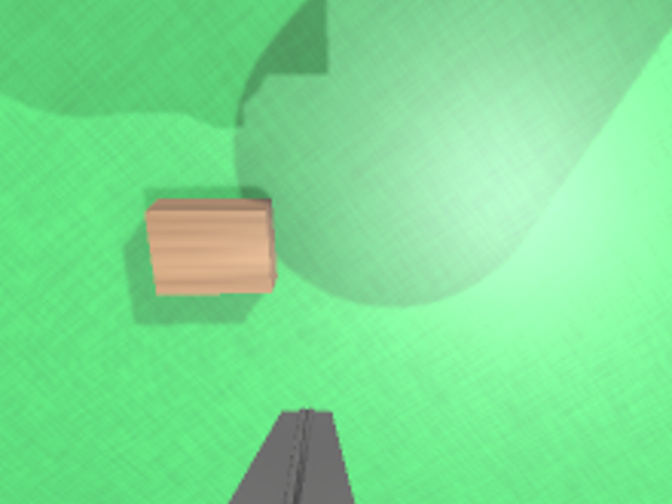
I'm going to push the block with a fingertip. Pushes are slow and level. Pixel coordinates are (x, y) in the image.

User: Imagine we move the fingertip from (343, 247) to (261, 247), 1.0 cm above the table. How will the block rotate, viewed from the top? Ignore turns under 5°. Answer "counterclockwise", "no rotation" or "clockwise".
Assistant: no rotation
